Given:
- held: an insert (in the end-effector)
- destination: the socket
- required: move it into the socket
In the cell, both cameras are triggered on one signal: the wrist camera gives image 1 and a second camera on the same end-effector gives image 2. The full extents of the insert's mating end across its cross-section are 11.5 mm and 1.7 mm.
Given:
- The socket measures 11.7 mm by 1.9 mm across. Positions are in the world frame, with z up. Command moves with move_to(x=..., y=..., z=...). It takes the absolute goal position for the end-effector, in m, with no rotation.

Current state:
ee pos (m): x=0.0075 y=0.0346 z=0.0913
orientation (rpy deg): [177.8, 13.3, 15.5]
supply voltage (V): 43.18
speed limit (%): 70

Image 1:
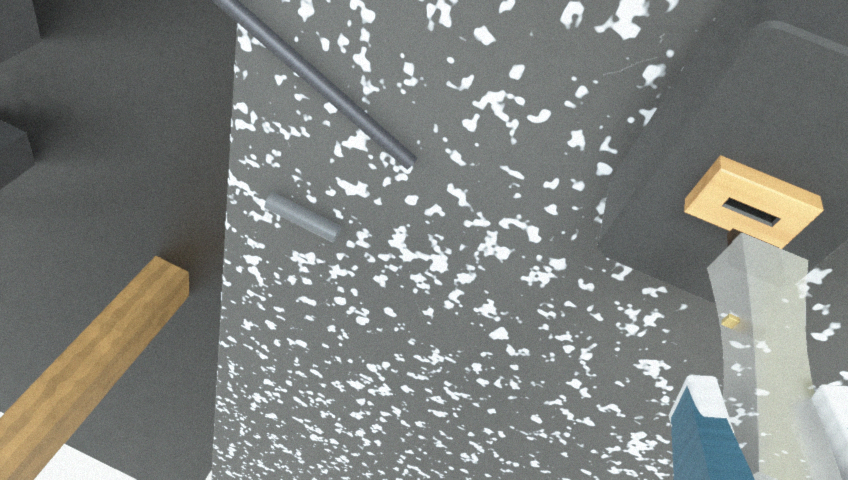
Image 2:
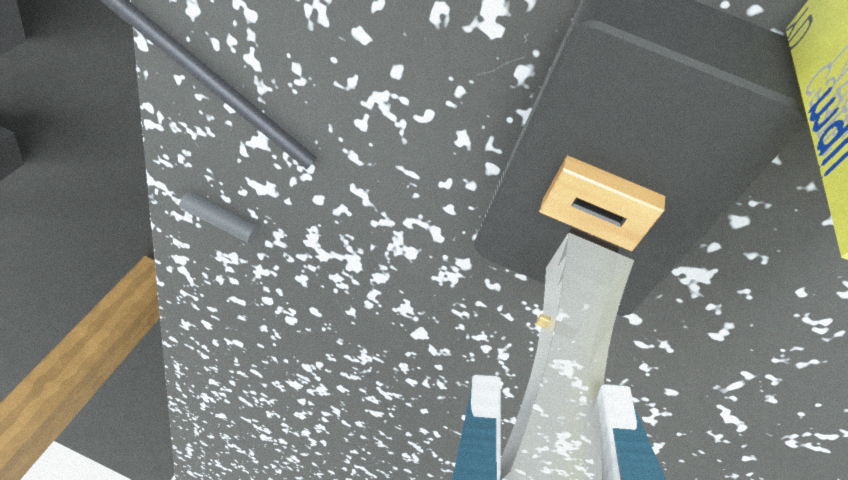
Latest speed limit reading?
70%

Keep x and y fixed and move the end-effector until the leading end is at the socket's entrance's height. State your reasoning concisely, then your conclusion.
Now at x=0.0075 y=0.0346 z=0.0913
Move by x=0.0000 y=0.0000 z=-0.0099
x: 0.0075 + 0.0000 = 0.0075
y: 0.0346 + 0.0000 = 0.0346
z: 0.0913 - 0.0099 = 0.0814
=> move_to(x=0.0075, y=0.0346, z=0.0814)
